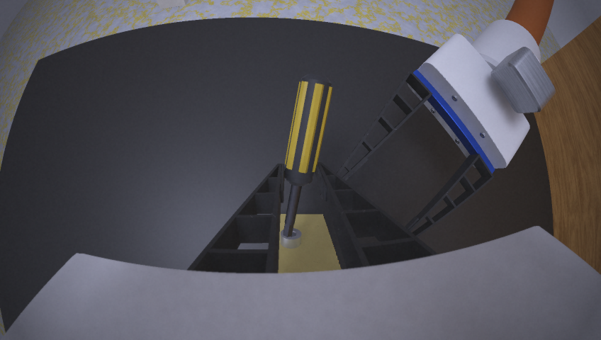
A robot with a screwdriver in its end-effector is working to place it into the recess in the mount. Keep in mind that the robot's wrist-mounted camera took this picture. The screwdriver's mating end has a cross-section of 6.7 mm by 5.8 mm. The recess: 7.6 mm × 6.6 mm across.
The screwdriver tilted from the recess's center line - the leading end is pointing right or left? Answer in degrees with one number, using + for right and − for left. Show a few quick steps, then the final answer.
Leading end at (287, 234)
50 mm back along its center line: (300, 165)
If it were straight, that would be at (289, 164)
The difference has a component of 10.6 px right
At about 1.66 px/mm, that's 10.6 / 1.66 = 6.4 mm
Its tail end leans asin(6.4 / 50) = 7° that way, so its leading end points left
=> -7
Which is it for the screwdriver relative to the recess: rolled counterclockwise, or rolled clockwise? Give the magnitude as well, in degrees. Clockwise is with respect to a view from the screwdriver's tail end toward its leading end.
Hard to tell from this view: probably between 39° clockwise and 7° counterclockwise. A closer look or another angle would help.
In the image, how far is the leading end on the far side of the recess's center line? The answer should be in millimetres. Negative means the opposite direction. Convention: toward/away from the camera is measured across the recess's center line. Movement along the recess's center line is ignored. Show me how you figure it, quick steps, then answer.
Leading end at (287, 234), recess at (291, 233)
Gap along the axis ≈ 4.4 mm
Pushed straight in, it lands at (287, 240)
Its miss has a component of 6.7 px towards the camera
Scale that way ≈ 0.79 px/mm
Offset = 6.7 / 0.79 = 8.5 mm
=> -8.5
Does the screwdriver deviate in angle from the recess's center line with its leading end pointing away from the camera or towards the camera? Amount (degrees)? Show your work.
Leading end at (287, 234)
50 mm back along its center line: (300, 165)
If it were straight, that would be at (289, 164)
The difference has a component of 0.3 px away from the camera
At about 0.49 px/mm, that's 0.3 / 0.49 = 0.6 mm
Its tail end leans asin(0.6 / 50) = 1° that way, so its leading end points towards the camera
=> 1° towards
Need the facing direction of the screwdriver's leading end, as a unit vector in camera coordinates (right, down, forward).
[-0.18, 0.94, 0.29]
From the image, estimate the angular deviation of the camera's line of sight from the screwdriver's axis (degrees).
57
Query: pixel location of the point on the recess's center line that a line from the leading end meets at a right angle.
(291, 228)
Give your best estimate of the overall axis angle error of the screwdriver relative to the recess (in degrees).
7
